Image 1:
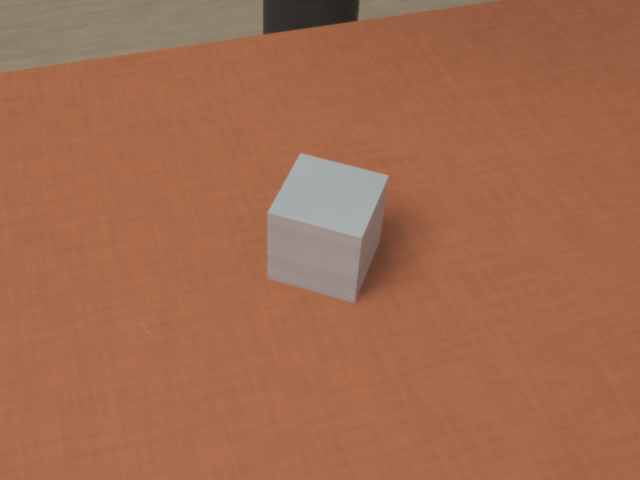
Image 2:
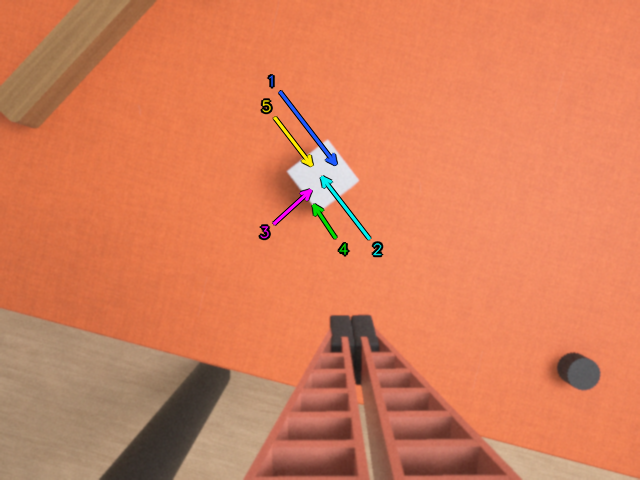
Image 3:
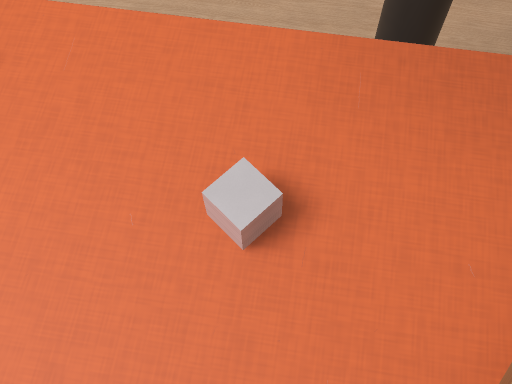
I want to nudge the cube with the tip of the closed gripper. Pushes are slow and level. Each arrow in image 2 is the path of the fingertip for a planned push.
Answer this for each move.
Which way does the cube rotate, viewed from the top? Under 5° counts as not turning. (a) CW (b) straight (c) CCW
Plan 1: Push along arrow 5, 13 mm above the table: b
